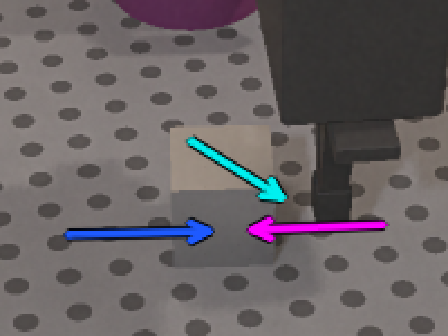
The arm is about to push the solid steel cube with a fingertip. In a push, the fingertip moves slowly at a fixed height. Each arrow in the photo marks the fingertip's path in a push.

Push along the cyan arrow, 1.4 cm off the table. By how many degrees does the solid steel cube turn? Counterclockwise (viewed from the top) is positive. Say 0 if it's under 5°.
-38
